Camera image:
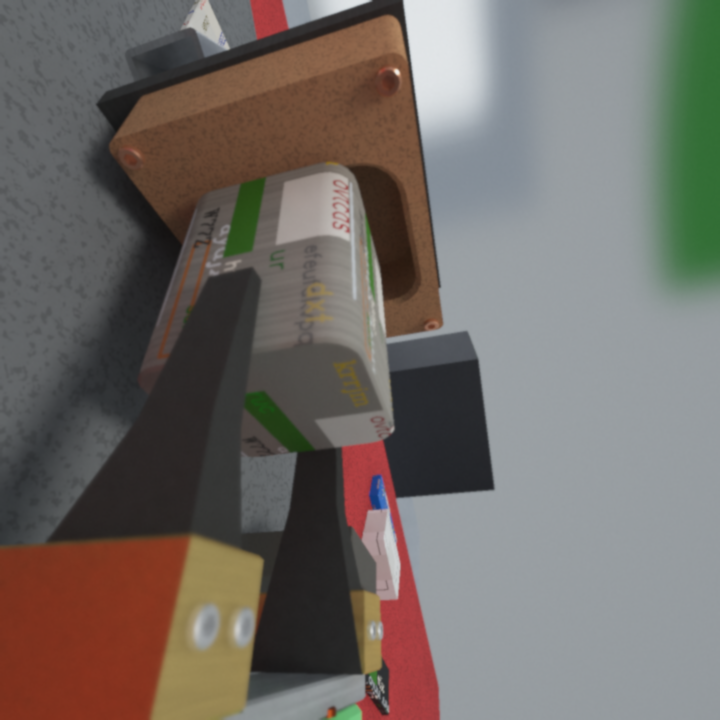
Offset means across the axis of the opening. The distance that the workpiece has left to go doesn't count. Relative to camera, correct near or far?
Far

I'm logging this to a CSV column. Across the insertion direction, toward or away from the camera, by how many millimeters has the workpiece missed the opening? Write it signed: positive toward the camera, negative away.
5.3

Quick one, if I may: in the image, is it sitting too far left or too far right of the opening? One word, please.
left

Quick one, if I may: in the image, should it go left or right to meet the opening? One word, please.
right

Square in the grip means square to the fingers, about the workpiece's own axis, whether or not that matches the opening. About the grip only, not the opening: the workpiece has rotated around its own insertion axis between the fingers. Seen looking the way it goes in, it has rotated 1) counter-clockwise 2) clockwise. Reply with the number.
2

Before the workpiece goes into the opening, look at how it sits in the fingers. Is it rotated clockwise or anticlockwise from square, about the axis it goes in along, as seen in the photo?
It's rotated clockwise from square.
